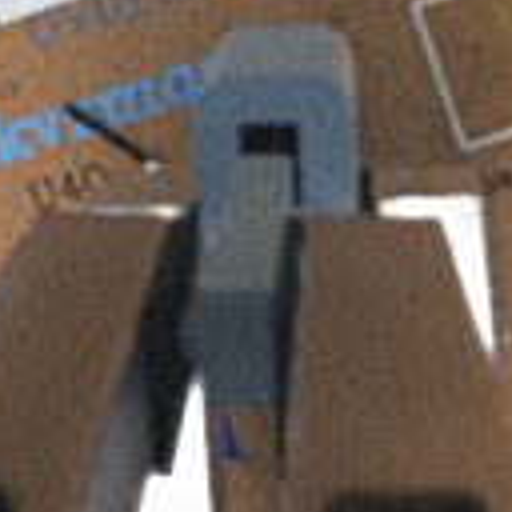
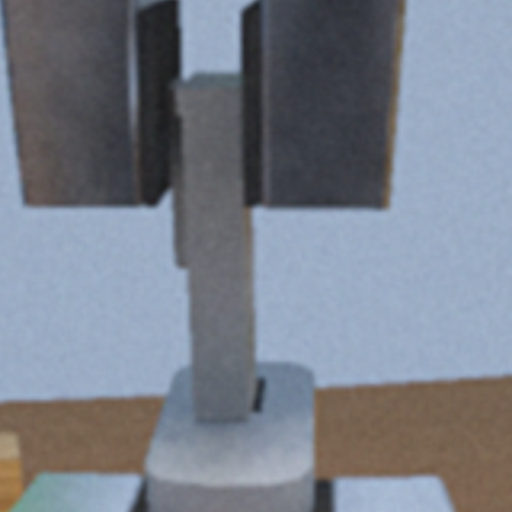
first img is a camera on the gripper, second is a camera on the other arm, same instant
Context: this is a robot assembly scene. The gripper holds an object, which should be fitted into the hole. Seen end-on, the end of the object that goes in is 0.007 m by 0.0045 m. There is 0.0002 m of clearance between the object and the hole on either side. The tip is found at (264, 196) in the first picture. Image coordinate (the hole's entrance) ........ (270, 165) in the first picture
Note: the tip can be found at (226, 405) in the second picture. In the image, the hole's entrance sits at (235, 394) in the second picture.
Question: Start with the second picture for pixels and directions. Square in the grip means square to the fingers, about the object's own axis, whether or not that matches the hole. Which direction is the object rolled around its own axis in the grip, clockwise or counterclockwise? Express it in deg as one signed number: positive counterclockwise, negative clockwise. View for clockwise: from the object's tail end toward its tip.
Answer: 0
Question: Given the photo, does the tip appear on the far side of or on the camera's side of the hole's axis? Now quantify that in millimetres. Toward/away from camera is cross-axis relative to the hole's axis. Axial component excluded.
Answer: camera's side, 2.5 mm
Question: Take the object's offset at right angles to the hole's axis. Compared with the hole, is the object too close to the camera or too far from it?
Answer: Too close
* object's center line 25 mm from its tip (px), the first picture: (242, 334)
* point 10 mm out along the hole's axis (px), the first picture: (262, 211)
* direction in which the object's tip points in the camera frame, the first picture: [-0.01, -0.17, 0.99]
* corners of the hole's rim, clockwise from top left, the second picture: (211, 377), (266, 377), (261, 413), (202, 412)
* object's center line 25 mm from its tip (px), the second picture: (218, 109)
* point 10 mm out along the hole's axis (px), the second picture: (232, 284)
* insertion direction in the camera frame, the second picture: [0.00, 0.96, 0.28]
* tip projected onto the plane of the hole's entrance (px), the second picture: (226, 407)
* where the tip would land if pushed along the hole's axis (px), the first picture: (264, 195)
